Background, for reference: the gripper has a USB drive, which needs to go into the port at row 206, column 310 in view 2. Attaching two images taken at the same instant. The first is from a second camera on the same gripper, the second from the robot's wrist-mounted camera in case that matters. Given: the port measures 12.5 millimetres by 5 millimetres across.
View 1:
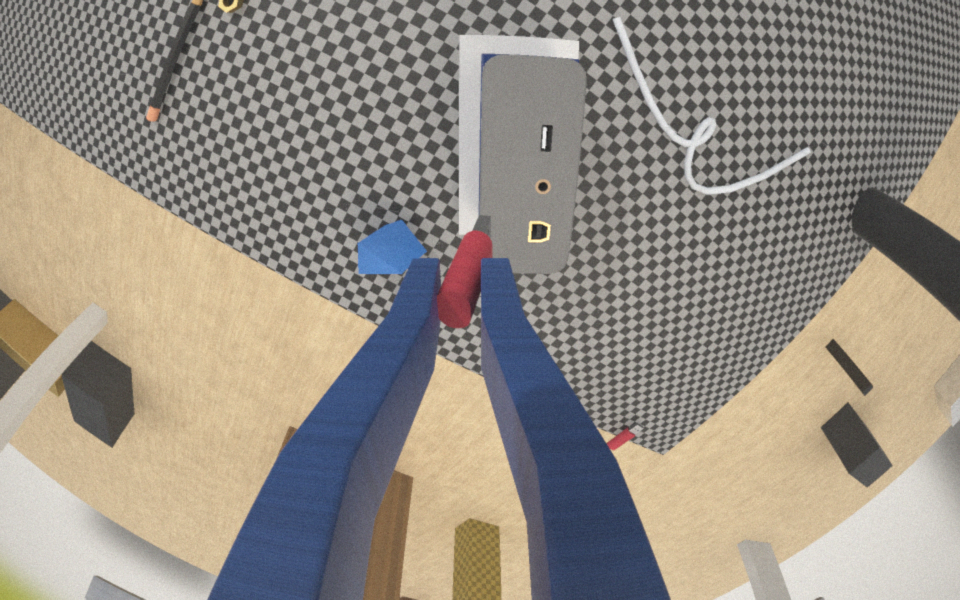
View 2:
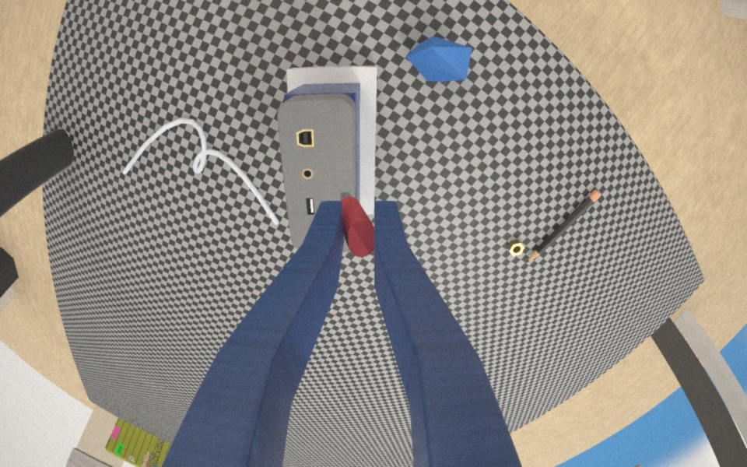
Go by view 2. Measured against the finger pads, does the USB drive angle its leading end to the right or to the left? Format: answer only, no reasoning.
left
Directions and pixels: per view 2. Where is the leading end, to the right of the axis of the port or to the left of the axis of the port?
right
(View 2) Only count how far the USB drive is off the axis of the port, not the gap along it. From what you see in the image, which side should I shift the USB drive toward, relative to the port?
The left
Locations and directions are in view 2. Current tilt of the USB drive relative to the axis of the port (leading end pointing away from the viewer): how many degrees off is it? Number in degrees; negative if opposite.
13.1
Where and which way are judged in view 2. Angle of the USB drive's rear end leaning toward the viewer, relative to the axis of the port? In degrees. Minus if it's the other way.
13.1
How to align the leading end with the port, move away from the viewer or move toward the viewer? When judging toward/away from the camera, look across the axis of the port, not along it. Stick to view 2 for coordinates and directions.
away
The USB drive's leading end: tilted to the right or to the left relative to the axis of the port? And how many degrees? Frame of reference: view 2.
left, 9.0 deg
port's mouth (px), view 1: [546, 138]
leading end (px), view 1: [485, 229]
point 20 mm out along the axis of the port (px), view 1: [553, 147]
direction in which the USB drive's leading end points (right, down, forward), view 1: [0.22, -0.66, 0.72]
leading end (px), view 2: [345, 204]
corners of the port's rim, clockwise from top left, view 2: [305, 197], [313, 197], [314, 214], [307, 214]
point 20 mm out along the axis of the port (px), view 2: [304, 221]
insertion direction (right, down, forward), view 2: [0.00, -0.54, 0.84]
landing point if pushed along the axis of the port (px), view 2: [351, 169]
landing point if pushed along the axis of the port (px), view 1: [484, 190]
